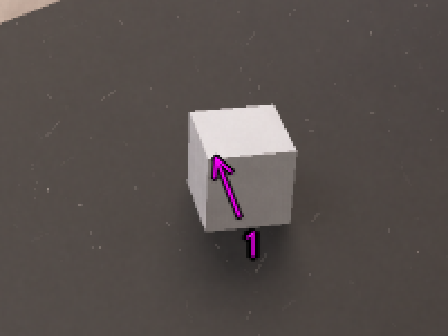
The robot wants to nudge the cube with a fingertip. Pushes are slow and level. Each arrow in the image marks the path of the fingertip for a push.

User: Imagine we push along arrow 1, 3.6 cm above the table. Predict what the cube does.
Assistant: It slides, and turns clockwise by about 15° (seen from above).
